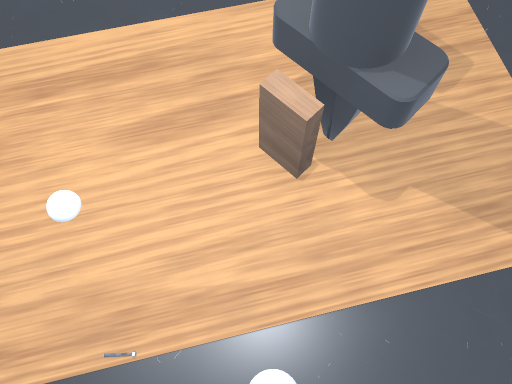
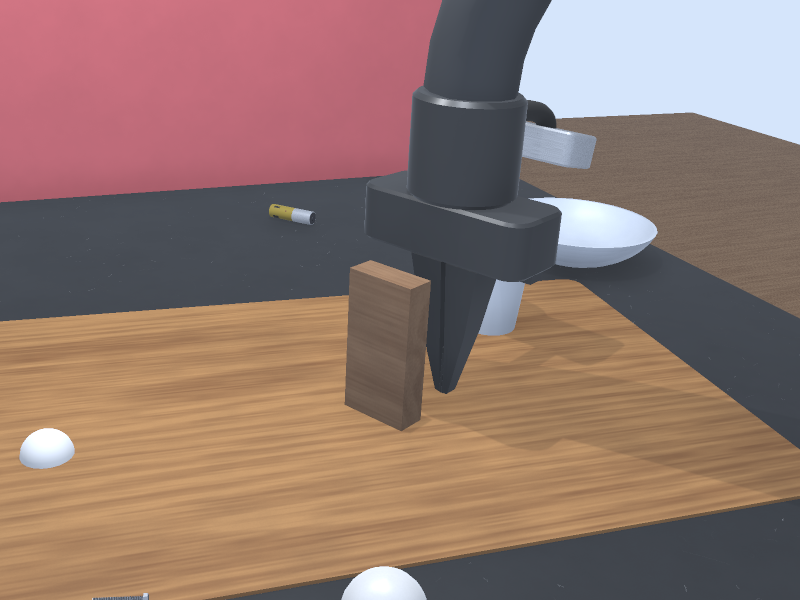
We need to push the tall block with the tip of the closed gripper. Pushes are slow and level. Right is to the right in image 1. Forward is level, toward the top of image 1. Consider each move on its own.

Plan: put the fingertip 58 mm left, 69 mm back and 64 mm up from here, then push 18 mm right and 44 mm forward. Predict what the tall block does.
It starts to tip over.

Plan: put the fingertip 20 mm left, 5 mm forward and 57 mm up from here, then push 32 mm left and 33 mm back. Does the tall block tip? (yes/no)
yes

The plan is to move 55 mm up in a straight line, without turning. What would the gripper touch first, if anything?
Nothing

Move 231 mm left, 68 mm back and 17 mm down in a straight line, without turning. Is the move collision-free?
No
